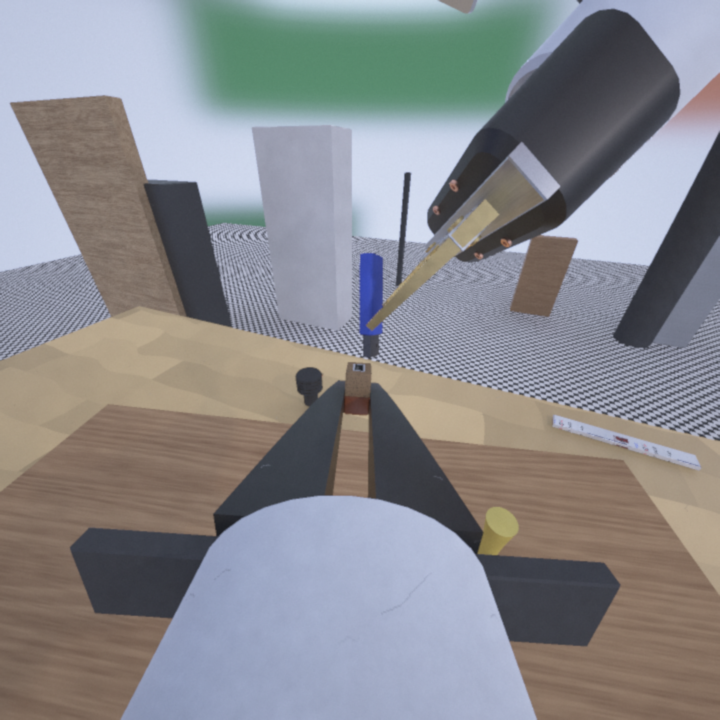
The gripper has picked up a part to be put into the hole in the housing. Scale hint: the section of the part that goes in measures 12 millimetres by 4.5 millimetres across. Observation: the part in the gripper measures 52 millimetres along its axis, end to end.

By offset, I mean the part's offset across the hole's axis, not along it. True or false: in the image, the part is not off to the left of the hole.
True

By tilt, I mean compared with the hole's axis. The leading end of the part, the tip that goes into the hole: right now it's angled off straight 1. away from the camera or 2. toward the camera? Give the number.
2

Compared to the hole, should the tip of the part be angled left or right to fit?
Left.
